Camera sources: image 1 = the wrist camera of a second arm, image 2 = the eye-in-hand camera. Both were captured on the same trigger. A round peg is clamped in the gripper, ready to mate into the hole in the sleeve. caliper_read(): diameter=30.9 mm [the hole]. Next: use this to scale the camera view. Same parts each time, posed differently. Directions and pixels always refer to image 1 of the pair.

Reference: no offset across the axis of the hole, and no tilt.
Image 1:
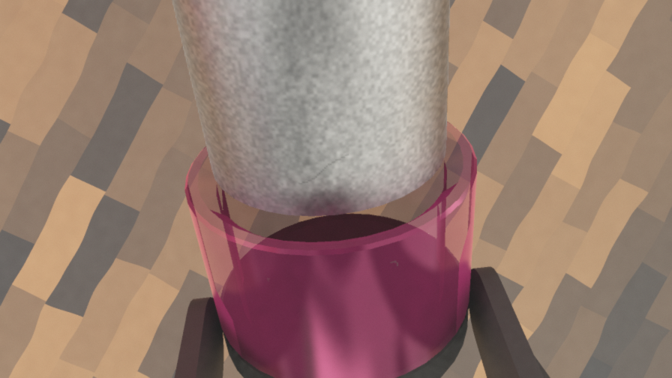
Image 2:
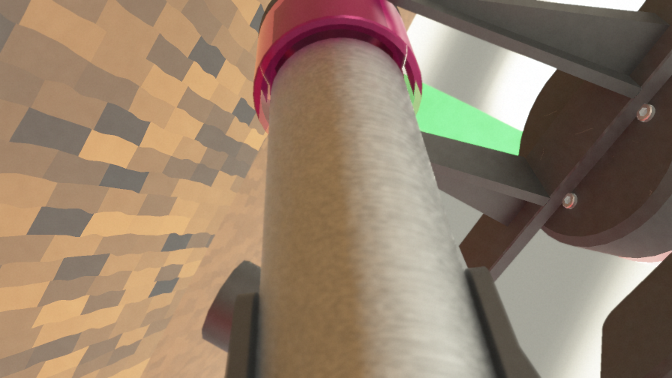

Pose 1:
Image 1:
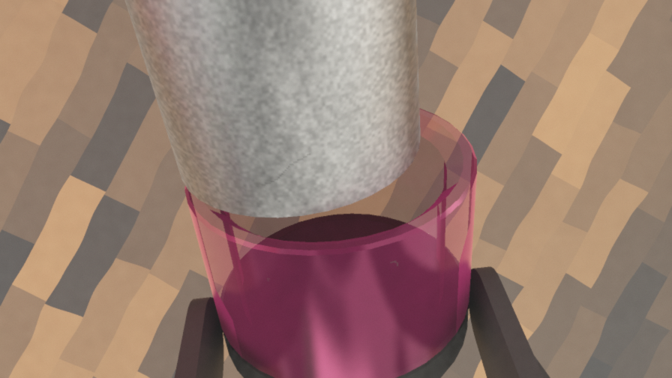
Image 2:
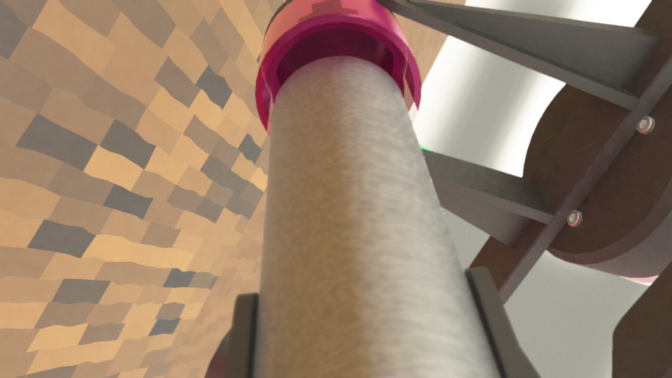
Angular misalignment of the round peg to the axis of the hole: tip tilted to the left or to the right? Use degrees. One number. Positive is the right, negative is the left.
2
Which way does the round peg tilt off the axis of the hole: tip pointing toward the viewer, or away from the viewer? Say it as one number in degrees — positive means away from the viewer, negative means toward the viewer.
1
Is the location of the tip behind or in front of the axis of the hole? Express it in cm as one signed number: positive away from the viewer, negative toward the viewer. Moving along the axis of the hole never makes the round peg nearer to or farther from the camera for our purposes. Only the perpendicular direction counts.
-0.13
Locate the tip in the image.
(299,143)
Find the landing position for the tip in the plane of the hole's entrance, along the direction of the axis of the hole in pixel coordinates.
(302,167)

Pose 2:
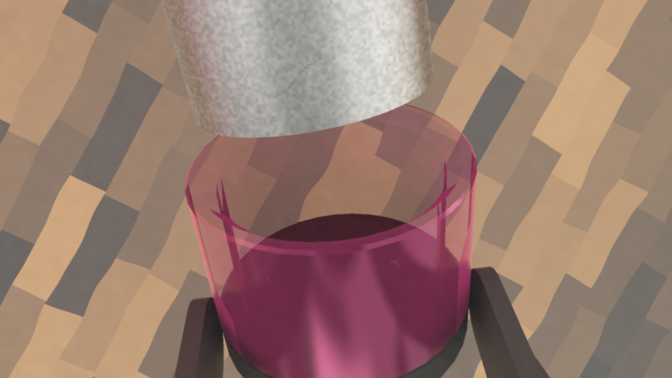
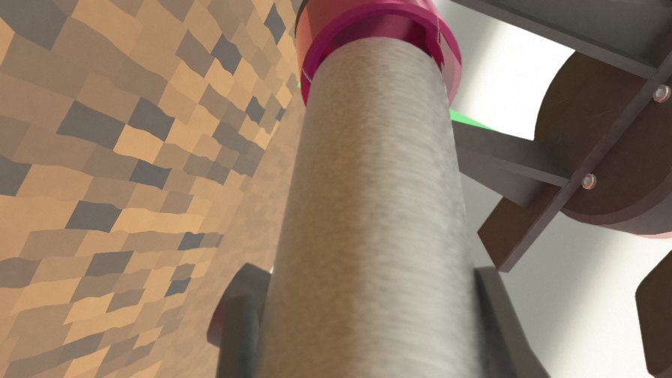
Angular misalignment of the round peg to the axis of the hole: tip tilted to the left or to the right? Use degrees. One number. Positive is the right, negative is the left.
5
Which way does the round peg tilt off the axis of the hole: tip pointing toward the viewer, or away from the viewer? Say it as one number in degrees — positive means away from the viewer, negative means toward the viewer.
-9
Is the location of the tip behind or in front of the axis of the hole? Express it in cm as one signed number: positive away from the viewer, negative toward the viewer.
0.22
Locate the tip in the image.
(313,92)
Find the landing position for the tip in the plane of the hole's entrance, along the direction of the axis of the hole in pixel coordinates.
(320,151)

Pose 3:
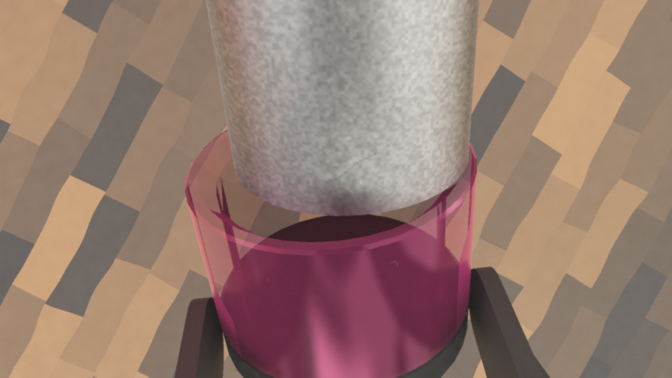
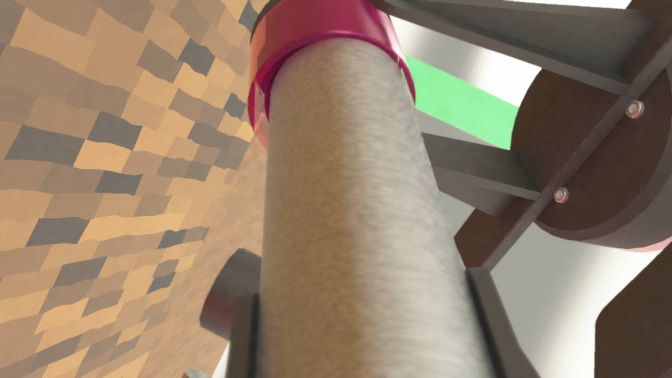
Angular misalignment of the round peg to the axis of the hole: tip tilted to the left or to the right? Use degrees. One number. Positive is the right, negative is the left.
-1
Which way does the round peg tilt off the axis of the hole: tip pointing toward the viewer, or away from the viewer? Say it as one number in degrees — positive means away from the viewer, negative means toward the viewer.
-3
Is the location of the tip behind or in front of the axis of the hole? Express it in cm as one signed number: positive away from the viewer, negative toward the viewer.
-0.01
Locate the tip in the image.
(350,151)
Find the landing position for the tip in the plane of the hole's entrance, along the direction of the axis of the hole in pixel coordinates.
(350,157)

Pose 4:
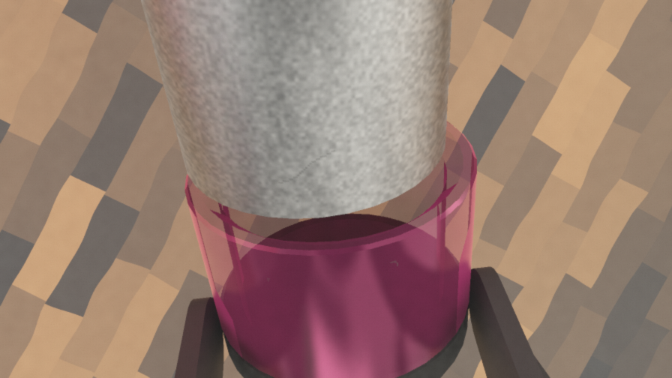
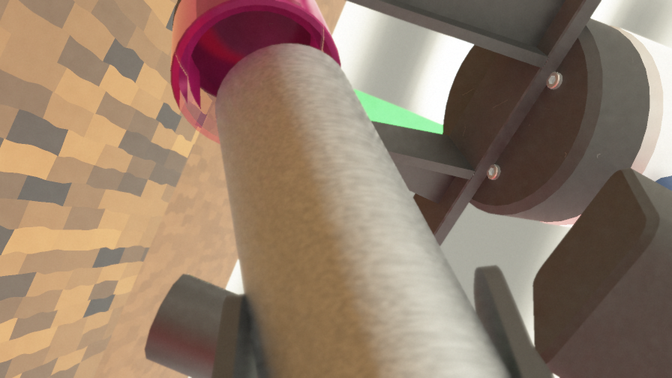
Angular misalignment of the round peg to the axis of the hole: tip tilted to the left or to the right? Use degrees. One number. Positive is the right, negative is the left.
-1
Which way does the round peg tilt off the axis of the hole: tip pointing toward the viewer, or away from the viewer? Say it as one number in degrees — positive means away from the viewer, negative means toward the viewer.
2
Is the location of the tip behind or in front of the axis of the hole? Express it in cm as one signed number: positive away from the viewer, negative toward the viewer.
-0.60
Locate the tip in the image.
(314,136)
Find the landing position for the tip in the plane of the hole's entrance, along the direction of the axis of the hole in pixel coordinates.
(320,184)

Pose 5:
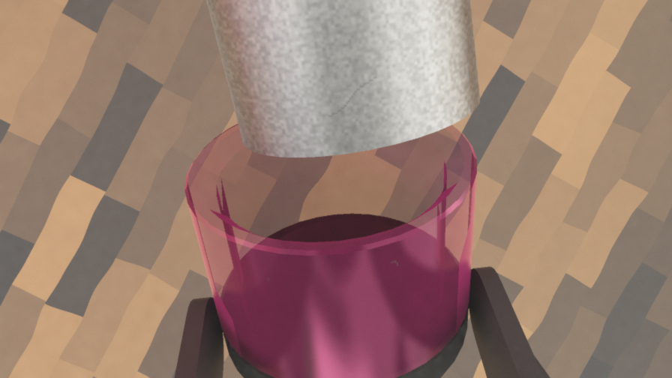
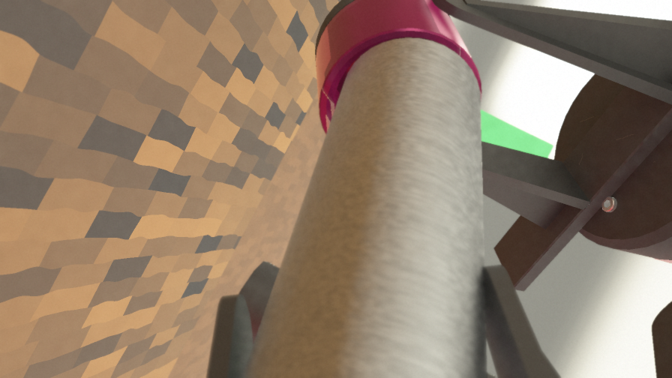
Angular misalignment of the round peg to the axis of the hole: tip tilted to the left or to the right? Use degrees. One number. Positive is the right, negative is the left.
6
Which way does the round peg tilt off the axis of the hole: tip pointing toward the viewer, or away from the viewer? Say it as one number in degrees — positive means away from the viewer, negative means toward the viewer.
-12
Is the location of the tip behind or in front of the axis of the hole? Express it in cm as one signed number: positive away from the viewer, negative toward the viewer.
0.10
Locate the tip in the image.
(359,114)
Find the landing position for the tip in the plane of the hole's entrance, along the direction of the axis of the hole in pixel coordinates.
(361,152)
